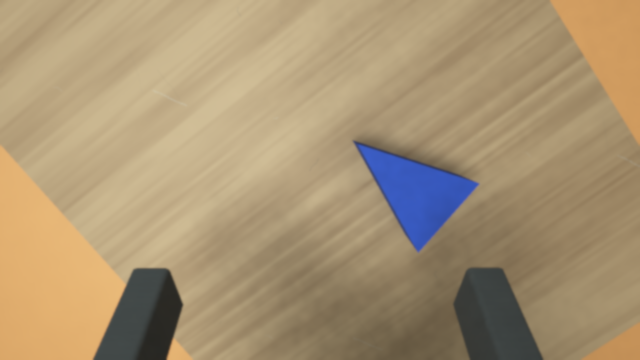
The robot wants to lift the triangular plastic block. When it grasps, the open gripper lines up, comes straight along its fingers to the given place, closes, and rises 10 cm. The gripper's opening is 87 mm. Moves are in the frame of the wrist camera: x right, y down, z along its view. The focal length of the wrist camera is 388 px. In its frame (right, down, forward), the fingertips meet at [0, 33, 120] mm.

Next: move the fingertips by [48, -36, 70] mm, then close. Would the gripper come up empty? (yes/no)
no

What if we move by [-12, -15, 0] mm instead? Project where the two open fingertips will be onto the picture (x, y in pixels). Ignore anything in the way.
[139, 239] and [421, 239]

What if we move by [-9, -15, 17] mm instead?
[170, 232] and [415, 232]

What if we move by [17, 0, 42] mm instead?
[254, 259] and [462, 259]

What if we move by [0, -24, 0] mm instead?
[177, 209] and [458, 209]
